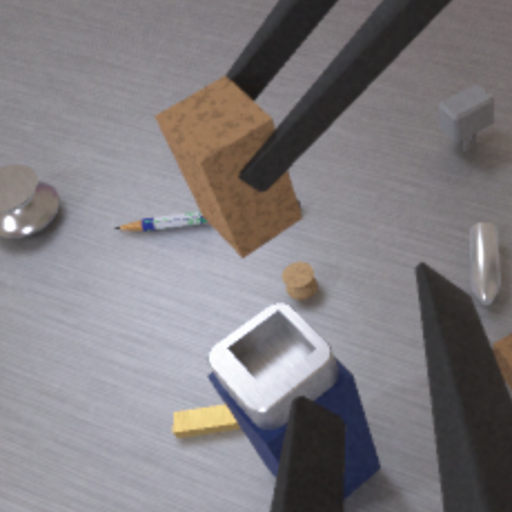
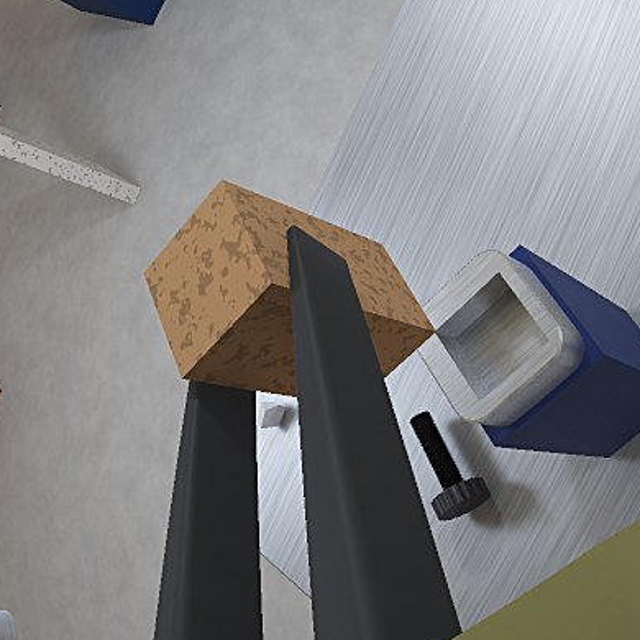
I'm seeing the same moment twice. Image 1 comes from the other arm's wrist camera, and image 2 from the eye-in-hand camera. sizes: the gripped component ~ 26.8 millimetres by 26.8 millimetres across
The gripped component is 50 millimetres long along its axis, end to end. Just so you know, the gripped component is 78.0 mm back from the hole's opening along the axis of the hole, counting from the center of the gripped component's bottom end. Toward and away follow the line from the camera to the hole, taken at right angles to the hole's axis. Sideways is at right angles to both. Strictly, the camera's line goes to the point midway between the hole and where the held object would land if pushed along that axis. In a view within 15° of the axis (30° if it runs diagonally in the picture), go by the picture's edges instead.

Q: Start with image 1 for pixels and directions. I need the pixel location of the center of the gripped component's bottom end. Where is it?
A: (252, 217)
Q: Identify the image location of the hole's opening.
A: (271, 348)
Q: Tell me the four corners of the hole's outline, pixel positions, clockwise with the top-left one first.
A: (226, 347), (278, 309), (317, 348), (264, 389)
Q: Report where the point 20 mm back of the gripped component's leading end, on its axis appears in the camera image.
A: (238, 181)
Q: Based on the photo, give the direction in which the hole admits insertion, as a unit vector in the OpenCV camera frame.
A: [0.05, 0.53, 0.85]
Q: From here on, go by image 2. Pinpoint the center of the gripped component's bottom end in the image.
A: (368, 324)
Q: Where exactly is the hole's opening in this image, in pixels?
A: (489, 336)
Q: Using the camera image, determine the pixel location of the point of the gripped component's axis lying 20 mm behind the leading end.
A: (309, 308)
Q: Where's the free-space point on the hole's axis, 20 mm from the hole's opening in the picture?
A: (458, 324)
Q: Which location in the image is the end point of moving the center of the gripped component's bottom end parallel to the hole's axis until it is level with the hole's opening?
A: (515, 369)
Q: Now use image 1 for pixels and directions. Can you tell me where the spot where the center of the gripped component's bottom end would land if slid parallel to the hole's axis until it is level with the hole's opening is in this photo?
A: (296, 327)
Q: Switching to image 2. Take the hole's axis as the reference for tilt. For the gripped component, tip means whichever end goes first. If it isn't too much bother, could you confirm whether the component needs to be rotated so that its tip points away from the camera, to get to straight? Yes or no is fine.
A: Yes
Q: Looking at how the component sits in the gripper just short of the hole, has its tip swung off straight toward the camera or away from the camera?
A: Its tip has swung 2° toward the camera.
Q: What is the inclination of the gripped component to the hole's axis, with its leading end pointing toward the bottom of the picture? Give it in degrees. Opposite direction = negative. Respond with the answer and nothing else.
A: -1
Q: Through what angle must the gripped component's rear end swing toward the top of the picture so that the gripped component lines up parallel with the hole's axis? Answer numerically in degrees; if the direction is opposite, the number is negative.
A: +1
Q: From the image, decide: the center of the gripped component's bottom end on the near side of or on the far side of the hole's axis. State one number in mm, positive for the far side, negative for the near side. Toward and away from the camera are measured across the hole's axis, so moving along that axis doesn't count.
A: -12.7
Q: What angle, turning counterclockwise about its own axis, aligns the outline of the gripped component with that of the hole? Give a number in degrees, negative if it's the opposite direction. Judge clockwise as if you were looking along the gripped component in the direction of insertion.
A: +1
